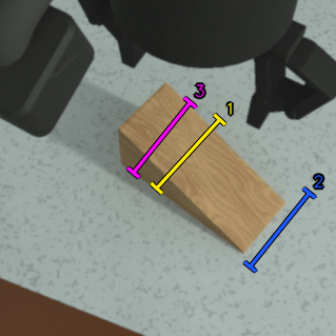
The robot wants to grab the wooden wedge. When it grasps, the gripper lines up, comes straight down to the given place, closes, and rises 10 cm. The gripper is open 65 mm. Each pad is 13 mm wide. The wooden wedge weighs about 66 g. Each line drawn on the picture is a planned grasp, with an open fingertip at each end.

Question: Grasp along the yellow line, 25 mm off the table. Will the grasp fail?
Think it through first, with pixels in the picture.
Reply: Open fingertips: (156, 188) and (219, 119)
Way in: clear.
The fingers overlap it by 7 mm from their tips.
Width at the pads: 45 mm
Once gripped, the pads press on it head-on.
Weight: about 66 g
Center of mass: (185, 159), 2 mm horizontally from the middle of where it's gripped
The pads can hold that.
Answer: No.
